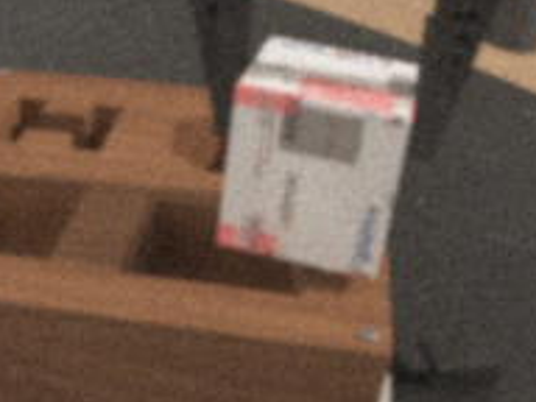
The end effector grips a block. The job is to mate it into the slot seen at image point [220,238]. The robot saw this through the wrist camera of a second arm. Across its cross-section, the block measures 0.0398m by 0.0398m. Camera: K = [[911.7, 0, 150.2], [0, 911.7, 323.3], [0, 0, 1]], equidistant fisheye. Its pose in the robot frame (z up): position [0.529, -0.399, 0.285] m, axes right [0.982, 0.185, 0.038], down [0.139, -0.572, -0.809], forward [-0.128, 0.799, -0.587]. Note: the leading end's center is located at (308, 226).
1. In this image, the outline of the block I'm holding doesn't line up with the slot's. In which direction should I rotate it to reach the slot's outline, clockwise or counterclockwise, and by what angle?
Counterclockwise, 7°.
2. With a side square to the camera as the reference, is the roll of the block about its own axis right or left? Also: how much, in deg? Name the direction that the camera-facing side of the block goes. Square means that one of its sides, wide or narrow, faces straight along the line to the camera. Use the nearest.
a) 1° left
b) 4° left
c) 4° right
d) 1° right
b
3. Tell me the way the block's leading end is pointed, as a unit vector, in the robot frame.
[-0.03, 0.00, -1.00]
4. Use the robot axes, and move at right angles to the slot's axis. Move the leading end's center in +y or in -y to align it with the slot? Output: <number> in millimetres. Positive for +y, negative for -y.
-4.6
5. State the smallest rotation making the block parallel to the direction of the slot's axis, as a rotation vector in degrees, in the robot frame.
[0, -2, 0]
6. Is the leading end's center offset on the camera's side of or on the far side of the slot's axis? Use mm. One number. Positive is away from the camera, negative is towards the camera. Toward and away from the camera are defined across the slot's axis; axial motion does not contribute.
4.1
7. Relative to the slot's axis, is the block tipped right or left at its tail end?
right
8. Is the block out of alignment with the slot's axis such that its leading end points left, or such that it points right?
left
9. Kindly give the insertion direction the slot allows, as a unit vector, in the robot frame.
[0.00, 0.00, -1.00]
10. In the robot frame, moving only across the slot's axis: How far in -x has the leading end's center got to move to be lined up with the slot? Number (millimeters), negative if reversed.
22.4
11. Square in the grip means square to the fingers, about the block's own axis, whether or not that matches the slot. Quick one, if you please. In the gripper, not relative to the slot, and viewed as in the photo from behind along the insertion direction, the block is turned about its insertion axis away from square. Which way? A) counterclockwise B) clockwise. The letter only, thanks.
B
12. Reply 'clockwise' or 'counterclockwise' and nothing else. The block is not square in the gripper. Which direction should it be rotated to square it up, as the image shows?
counterclockwise
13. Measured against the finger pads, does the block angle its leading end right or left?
left
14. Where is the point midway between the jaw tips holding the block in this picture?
(324, 140)
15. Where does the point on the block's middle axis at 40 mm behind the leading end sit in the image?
(332, 84)
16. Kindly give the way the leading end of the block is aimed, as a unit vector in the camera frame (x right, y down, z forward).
[-0.07, 0.81, 0.59]
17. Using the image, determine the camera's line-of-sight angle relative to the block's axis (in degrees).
62°
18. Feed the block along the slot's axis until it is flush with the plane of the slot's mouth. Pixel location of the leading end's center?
(305, 241)
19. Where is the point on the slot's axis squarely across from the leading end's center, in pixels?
(221, 223)
